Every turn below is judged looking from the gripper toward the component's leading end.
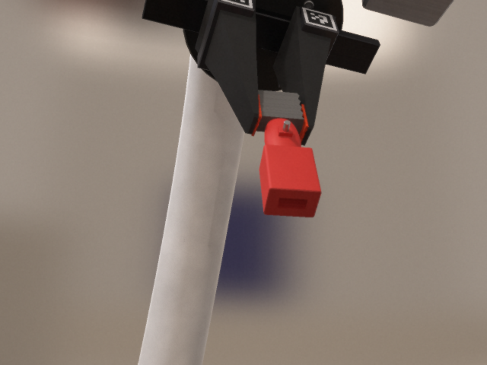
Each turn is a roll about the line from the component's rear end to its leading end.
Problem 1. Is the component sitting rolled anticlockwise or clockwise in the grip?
clockwise
